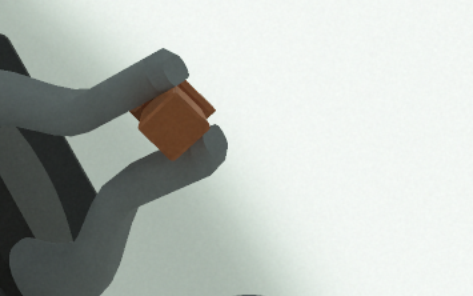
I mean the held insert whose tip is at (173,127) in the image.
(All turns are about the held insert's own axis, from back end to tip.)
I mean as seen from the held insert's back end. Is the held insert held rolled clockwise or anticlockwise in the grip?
clockwise
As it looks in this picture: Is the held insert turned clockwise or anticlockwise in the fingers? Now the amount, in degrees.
anticlockwise, 15.9°
